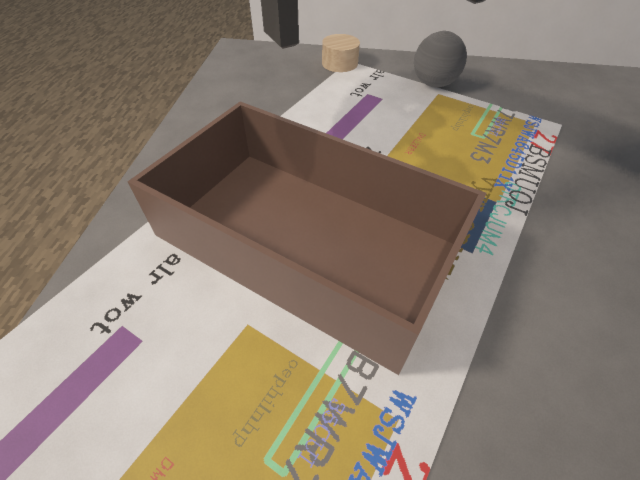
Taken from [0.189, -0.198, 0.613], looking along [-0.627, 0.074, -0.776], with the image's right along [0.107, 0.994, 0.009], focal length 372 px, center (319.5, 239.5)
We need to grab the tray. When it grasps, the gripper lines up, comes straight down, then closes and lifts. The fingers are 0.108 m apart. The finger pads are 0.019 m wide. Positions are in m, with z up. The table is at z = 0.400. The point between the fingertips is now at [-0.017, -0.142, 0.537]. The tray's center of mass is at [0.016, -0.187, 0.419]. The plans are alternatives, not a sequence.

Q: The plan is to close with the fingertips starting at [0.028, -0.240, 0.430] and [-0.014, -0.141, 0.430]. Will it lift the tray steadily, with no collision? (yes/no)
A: no

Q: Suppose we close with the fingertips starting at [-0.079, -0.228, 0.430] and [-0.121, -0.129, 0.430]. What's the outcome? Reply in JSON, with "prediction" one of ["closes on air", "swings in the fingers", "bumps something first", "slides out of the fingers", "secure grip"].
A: {"prediction": "bumps something first"}

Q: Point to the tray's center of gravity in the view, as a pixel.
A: [306, 223]
